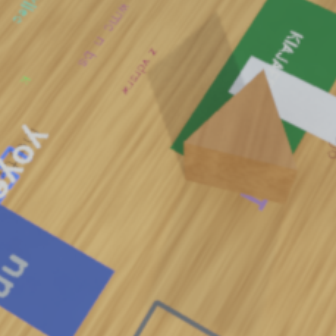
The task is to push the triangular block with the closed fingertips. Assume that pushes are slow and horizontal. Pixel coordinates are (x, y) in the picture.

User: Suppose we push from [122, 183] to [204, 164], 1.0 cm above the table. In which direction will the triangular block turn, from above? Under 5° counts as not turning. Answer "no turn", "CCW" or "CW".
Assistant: no turn
